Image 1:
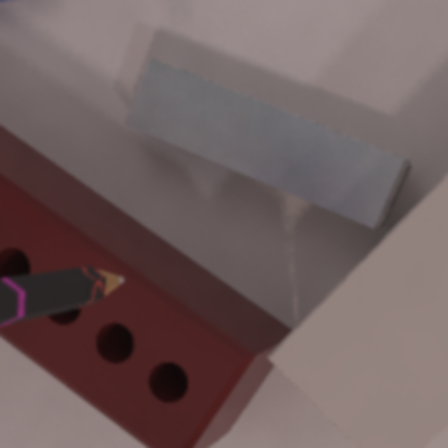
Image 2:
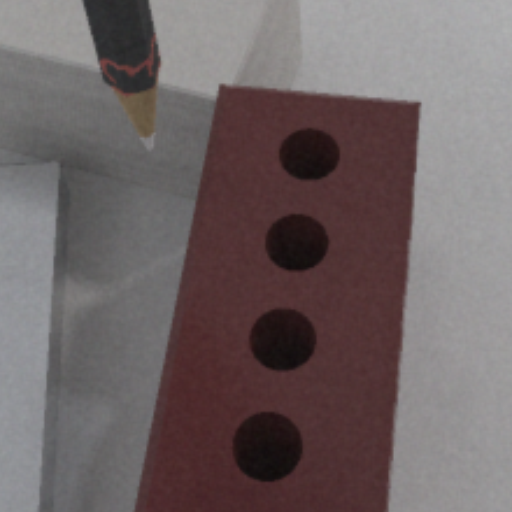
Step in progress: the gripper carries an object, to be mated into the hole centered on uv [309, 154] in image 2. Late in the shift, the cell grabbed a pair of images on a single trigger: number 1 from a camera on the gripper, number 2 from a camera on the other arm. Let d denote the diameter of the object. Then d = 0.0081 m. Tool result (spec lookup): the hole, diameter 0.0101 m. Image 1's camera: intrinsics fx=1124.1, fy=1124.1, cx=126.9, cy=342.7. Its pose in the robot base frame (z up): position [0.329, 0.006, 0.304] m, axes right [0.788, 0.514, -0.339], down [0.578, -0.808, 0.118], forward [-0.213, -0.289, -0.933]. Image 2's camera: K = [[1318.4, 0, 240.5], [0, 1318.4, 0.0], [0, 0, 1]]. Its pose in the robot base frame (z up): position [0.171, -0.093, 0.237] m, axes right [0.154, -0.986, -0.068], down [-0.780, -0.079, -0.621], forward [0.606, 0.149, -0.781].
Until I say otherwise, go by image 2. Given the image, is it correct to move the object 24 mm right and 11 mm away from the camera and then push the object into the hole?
Yes. It's already straight, so go ahead.
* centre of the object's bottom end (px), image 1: (122, 279)
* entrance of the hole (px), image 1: (168, 382)
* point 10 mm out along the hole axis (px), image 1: (155, 389)
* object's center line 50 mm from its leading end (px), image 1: (25, 297)
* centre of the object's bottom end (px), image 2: (150, 148)
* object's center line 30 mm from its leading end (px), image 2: (121, 23)
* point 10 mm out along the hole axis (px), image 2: (307, 120)
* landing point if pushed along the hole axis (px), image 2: (168, 230)
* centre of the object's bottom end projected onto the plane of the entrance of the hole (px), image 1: (157, 272)
